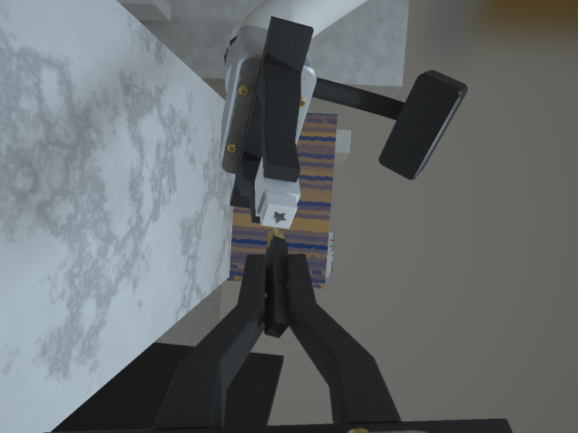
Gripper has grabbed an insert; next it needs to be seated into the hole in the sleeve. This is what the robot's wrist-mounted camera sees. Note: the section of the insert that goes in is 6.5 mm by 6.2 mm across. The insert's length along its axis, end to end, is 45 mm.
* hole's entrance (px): [278, 217]
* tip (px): [275, 232]
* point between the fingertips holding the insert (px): [276, 267]
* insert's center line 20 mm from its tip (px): [276, 270]
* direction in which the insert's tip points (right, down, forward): [-0.03, -0.63, 0.77]
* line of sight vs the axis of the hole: 46°
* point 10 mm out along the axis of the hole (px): [280, 236]
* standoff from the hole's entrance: 6 mm
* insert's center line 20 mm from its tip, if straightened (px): [278, 274]
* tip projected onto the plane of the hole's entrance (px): [275, 222]
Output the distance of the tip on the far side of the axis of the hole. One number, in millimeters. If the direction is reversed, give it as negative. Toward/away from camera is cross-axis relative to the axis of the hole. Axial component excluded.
3
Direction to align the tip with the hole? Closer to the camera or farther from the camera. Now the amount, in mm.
3 mm closer
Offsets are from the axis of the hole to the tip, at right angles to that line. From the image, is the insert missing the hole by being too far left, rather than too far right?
Yes
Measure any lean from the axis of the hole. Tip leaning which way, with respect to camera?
Away from the camera.
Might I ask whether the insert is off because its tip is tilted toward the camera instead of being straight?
No
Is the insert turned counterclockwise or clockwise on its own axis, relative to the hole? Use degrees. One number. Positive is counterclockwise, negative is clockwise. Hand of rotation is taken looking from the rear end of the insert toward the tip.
-11
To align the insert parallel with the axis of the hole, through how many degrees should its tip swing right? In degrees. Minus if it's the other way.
-2
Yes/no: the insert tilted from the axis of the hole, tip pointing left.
no
